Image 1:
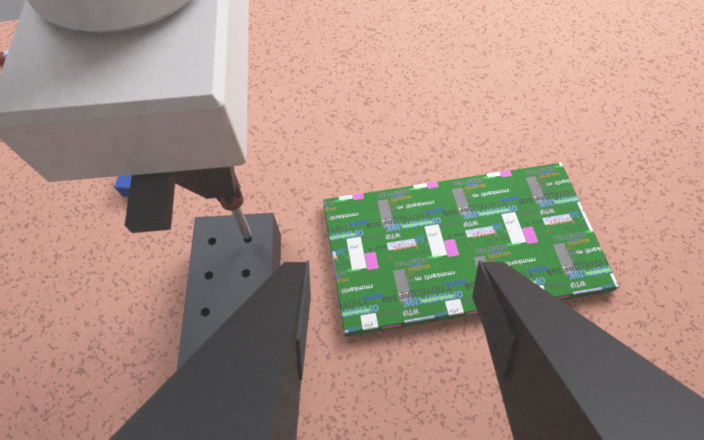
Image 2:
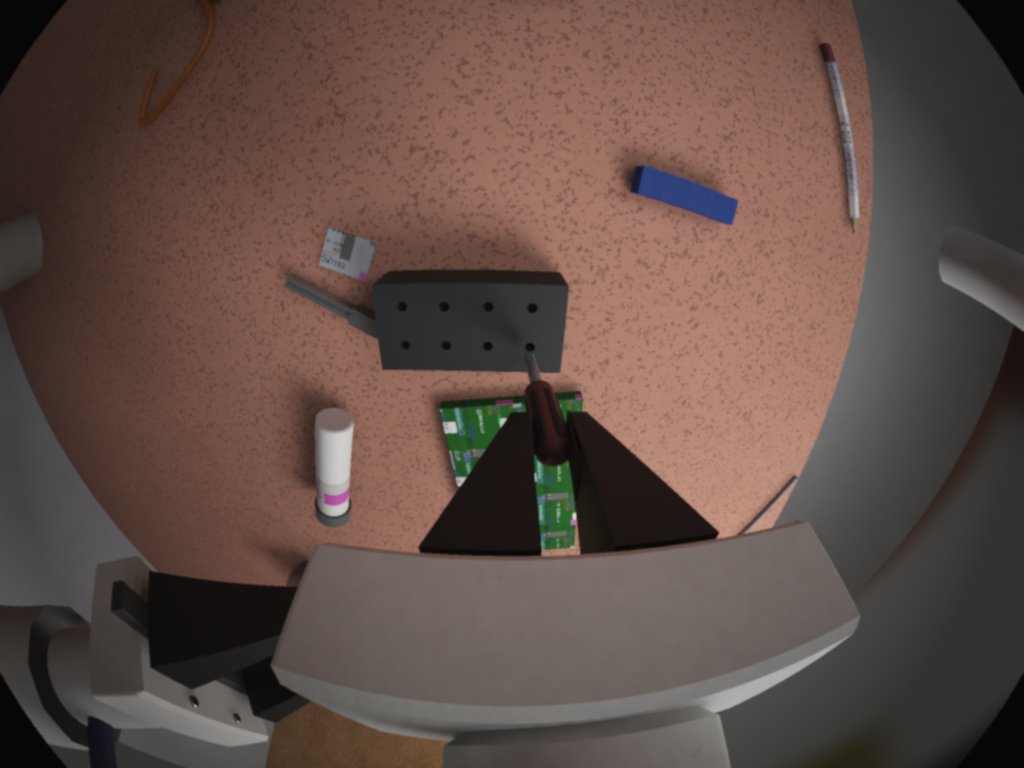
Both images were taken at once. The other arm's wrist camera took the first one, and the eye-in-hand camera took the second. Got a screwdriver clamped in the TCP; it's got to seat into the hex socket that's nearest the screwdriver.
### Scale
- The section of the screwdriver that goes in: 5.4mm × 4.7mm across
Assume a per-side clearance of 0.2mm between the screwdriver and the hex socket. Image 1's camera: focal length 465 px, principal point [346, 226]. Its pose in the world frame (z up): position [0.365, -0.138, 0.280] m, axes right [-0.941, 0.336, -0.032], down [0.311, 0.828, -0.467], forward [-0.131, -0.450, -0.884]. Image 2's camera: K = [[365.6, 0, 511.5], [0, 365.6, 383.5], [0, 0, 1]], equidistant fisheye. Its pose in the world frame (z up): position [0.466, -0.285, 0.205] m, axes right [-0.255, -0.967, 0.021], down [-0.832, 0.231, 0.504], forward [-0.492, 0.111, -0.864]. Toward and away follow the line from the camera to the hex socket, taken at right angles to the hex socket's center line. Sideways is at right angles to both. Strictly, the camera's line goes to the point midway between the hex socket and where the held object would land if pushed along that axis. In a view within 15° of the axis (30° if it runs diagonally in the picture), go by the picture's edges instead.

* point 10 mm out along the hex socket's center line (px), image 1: [243, 231]
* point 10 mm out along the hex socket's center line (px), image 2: [531, 355]
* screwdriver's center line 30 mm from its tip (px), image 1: [234, 206]
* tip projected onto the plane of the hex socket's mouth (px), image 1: [250, 240]
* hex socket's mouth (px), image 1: [247, 239]
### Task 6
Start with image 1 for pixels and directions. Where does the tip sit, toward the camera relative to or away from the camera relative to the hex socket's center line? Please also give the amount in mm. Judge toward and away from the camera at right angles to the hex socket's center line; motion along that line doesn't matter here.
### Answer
toward, 1.4 mm
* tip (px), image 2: [528, 355]
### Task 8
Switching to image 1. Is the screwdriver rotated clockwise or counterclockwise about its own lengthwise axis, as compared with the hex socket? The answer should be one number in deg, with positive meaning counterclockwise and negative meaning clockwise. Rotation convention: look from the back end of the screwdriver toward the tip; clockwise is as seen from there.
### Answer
2.0
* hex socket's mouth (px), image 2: [529, 347]
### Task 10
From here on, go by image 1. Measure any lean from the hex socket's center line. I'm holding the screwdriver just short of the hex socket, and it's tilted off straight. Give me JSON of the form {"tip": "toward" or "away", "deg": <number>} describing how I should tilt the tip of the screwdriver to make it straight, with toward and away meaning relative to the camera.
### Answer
{"tip": "away", "deg": 2.9}
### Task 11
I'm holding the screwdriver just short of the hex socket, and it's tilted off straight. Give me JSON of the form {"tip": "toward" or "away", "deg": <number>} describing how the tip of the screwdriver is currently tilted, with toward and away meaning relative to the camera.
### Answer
{"tip": "toward", "deg": 2.9}
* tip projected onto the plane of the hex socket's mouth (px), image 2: [528, 349]
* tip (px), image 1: [247, 234]
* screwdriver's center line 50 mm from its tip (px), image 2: [543, 411]
